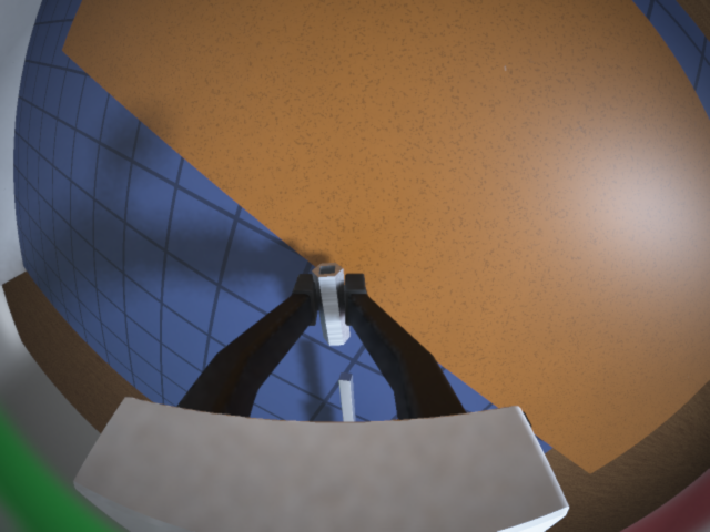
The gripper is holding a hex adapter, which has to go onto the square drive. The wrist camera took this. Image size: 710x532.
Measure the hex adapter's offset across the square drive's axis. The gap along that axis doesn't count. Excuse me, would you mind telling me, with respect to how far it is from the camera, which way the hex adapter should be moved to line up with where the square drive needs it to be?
Nearer the camera
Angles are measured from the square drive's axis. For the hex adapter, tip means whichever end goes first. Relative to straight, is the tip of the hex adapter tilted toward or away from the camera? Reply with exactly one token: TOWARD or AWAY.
AWAY
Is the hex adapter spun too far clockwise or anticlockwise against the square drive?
anticlockwise
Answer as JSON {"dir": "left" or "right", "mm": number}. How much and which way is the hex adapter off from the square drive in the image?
{"dir": "left", "mm": 2.6}
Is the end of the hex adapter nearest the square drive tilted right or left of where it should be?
right
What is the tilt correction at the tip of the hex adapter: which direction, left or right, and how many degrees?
Left, 2.1°
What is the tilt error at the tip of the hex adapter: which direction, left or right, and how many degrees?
Right, 2.1°
